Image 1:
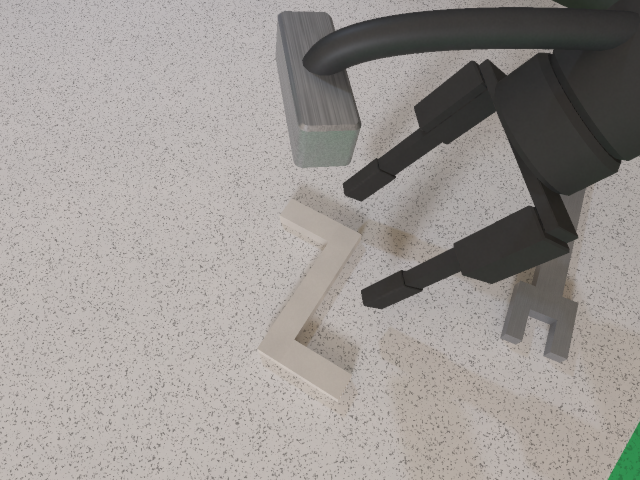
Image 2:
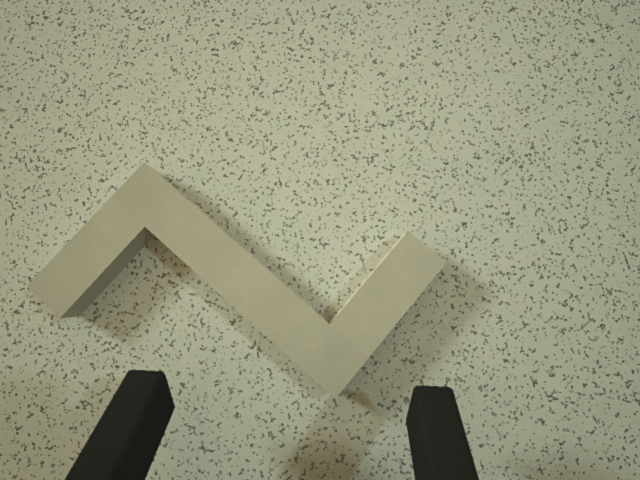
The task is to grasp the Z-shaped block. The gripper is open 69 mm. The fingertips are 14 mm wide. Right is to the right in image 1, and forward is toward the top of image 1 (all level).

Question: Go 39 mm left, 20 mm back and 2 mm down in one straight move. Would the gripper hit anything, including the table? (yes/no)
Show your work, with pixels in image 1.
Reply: Path of the gripper's tip: [361, 242] to [301, 272]
Height above the table: 25 mm to 23 mm
Nothing is in the way.
Answer: no
